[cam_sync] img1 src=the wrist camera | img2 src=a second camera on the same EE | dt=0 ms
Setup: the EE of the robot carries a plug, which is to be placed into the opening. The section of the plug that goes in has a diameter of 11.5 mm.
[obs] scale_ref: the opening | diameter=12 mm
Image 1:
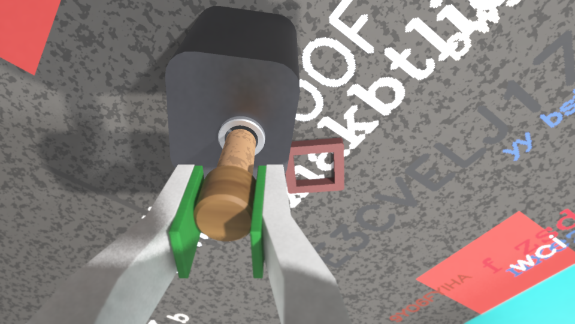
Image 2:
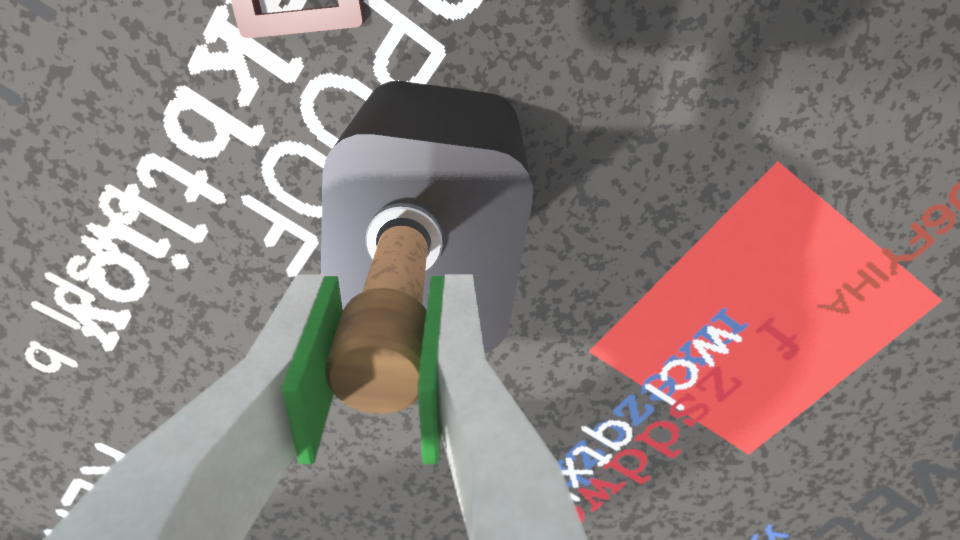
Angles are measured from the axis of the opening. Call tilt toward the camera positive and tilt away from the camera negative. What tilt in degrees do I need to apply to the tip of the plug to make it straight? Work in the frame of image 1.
+4°

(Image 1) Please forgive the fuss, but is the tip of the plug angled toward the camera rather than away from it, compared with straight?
No

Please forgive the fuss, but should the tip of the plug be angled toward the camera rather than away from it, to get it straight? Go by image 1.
Yes
